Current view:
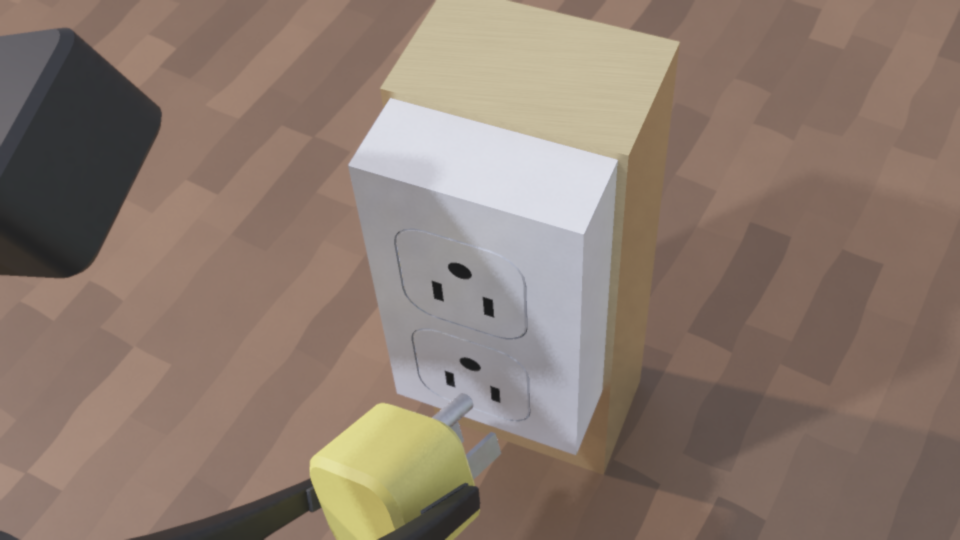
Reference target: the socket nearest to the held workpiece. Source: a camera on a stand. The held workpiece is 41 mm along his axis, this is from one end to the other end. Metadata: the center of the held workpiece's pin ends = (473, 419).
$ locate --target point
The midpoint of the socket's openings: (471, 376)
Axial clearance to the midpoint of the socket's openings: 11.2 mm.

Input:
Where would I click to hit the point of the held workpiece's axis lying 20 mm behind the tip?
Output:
(419, 467)

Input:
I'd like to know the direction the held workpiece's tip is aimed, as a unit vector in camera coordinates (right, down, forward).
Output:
[0.63, -0.49, 0.60]

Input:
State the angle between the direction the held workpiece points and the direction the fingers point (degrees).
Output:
21

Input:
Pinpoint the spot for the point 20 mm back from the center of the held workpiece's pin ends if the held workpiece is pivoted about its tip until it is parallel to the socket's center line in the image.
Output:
(440, 488)

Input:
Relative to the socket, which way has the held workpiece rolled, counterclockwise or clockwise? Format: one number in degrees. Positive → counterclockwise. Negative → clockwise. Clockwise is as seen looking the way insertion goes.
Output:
23

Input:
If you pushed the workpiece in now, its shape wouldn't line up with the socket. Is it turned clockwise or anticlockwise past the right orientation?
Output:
It's turned anticlockwise past it.

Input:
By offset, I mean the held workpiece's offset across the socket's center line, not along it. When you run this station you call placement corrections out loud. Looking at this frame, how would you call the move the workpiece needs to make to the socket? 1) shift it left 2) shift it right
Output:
1

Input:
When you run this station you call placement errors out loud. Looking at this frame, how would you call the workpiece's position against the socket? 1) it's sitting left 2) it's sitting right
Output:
2

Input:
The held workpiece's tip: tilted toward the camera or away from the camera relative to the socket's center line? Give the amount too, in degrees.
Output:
9° away

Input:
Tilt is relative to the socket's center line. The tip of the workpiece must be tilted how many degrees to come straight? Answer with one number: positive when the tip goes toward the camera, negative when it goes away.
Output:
+9°

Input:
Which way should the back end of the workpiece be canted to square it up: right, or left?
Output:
It should be canted right.
